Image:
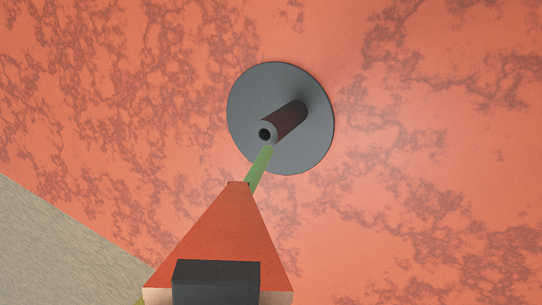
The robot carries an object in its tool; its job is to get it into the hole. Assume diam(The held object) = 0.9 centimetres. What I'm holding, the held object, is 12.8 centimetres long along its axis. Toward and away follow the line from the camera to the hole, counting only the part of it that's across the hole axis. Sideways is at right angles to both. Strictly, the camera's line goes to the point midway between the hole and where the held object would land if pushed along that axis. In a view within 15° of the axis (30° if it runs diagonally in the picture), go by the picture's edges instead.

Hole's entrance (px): [264, 134]
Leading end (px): [270, 145]
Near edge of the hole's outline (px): [268, 131]
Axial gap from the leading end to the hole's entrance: 2 mm
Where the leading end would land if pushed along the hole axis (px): [271, 144]
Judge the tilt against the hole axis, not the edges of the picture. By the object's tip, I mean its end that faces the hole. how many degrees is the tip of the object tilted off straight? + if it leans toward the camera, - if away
-13°
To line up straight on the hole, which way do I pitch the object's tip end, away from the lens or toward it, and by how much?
Toward the lens, 13°
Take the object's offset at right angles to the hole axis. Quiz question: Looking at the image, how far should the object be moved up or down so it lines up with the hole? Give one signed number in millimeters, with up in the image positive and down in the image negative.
+10 mm
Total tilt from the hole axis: 15 degrees
